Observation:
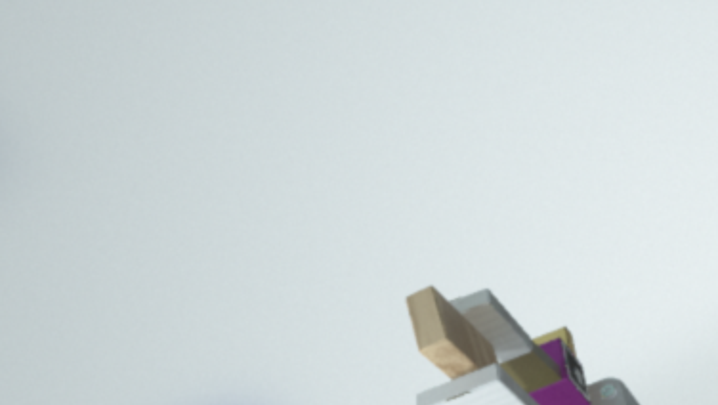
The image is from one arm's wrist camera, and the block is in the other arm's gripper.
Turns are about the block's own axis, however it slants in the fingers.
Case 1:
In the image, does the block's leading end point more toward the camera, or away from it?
toward
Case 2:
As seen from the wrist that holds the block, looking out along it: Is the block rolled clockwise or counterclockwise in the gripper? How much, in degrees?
clockwise, 8°
